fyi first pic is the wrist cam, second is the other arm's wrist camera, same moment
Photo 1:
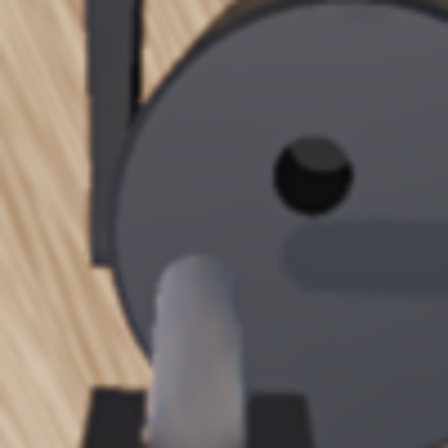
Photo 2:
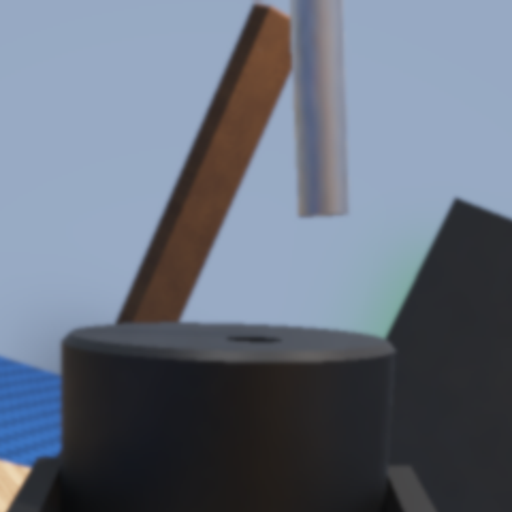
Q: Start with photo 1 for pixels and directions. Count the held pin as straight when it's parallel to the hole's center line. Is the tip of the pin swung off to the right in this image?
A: No.

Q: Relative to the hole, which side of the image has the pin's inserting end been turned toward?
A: Left

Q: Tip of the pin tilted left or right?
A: Left

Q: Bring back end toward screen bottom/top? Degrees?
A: Toward screen top, 3.2°

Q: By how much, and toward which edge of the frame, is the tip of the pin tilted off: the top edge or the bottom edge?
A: 3.2° toward the top edge

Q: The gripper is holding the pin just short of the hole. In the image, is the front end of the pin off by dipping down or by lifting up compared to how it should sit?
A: up

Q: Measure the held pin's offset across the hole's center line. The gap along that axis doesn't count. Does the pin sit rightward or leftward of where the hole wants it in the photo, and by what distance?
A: Leftward, 8 mm

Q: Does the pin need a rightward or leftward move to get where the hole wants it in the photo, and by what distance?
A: Rightward, 8 mm

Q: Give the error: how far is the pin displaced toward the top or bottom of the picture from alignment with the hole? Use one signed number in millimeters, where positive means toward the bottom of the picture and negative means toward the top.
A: +7 mm
